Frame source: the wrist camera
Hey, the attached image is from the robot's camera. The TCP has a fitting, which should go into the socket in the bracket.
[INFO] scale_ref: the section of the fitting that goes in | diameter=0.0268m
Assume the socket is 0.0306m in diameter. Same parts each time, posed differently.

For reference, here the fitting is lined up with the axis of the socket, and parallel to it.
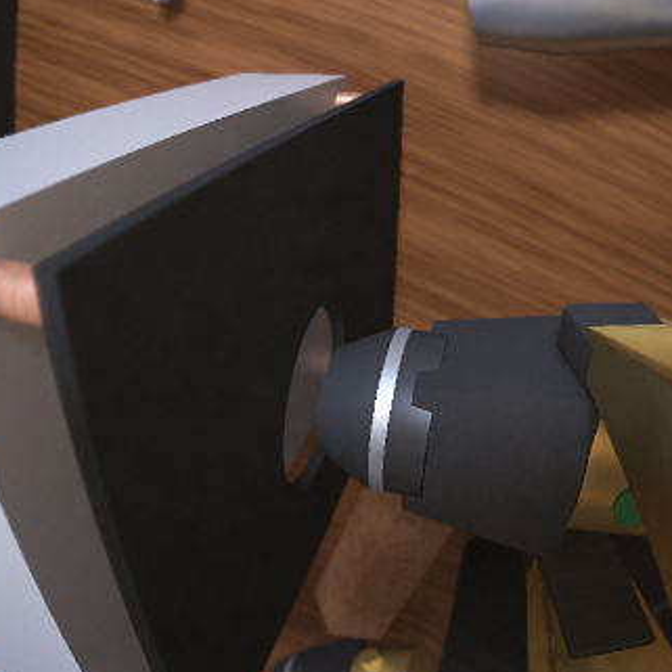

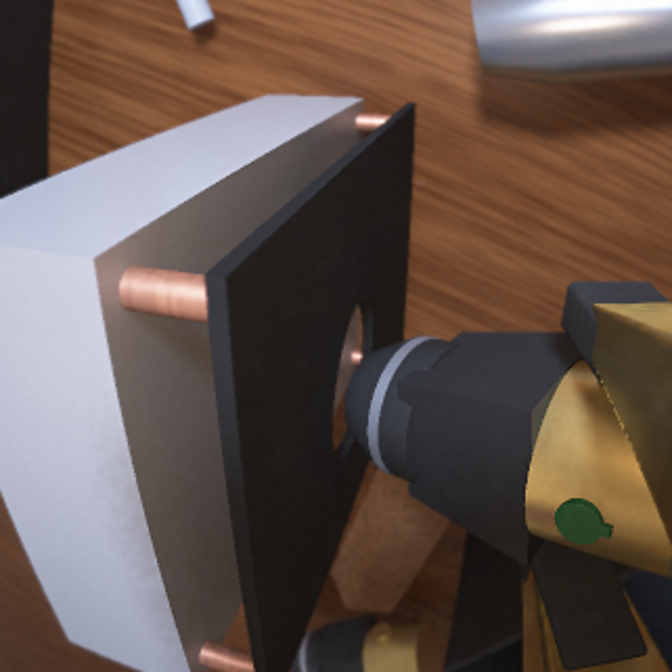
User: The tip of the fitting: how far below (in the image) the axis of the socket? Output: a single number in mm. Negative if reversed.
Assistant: 2.5

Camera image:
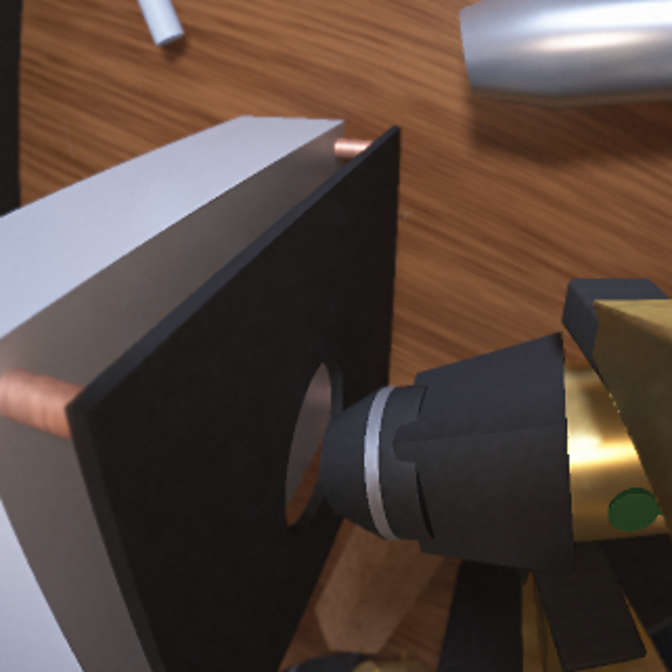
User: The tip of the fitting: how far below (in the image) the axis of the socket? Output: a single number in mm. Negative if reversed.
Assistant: 2.3

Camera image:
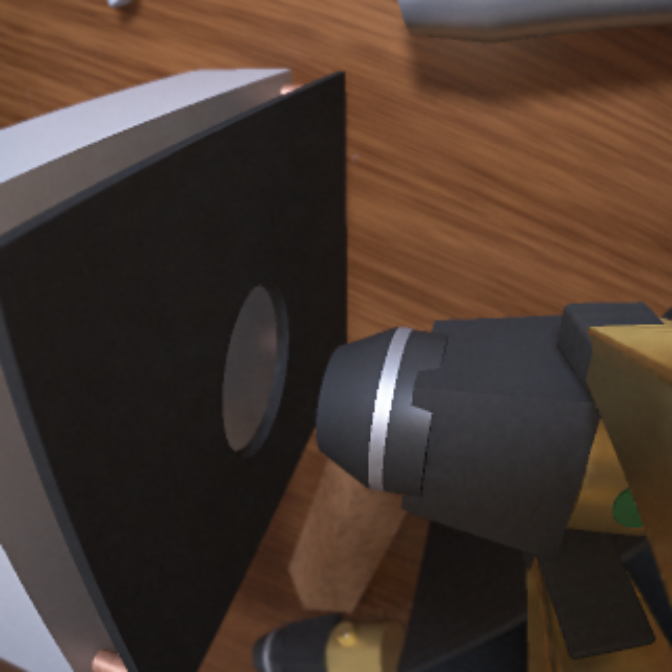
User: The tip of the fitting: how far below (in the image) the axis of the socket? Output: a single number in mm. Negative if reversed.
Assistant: 3.1

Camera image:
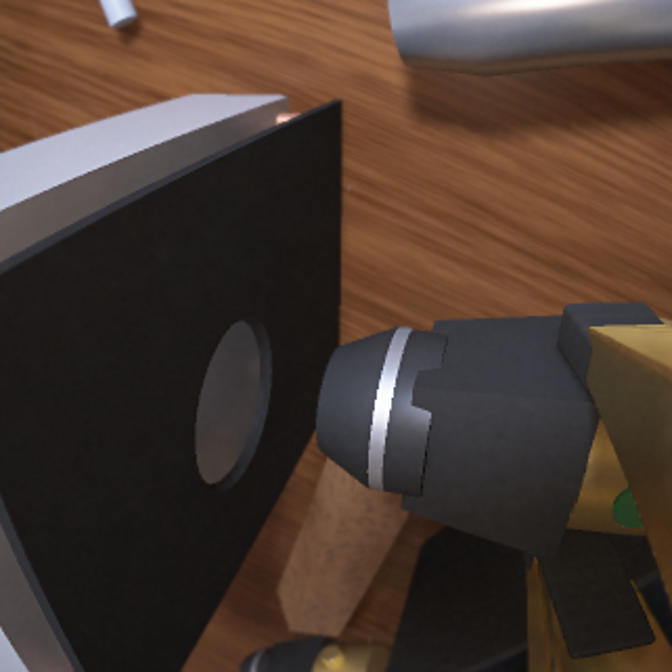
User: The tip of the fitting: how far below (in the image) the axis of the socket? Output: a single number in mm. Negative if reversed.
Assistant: -4.2

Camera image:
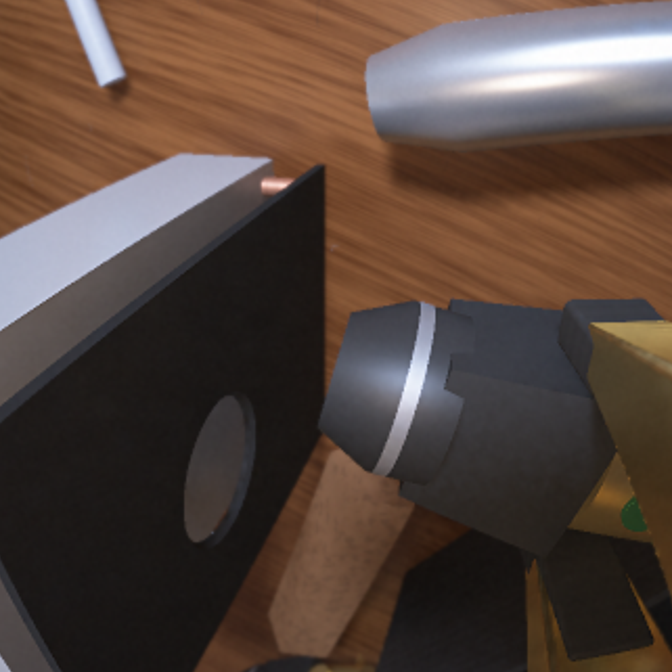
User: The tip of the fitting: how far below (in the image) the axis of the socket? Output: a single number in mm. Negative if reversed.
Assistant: -21.0

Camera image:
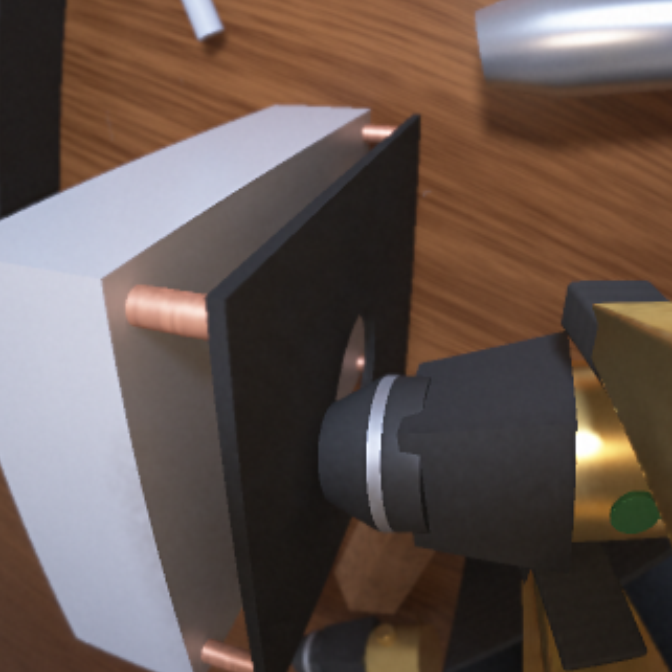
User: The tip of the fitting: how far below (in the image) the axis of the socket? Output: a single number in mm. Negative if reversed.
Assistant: 12.8

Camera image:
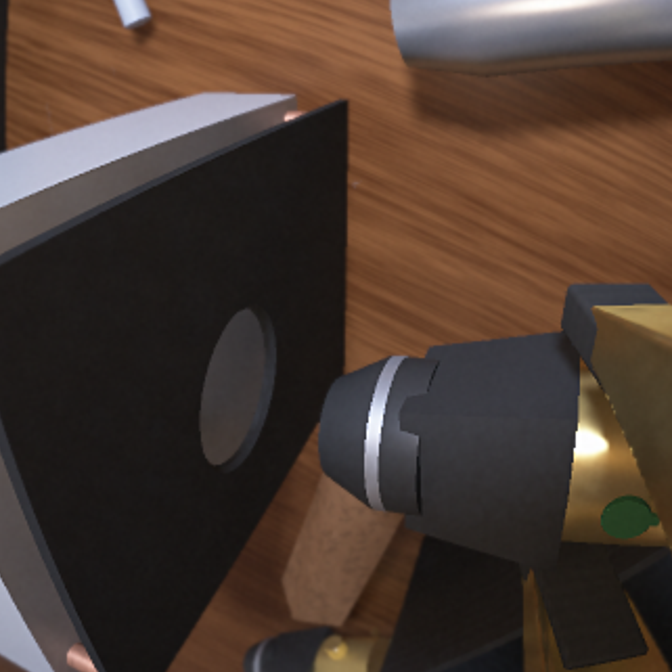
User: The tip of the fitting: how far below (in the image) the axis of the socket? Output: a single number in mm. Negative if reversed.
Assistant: 3.0
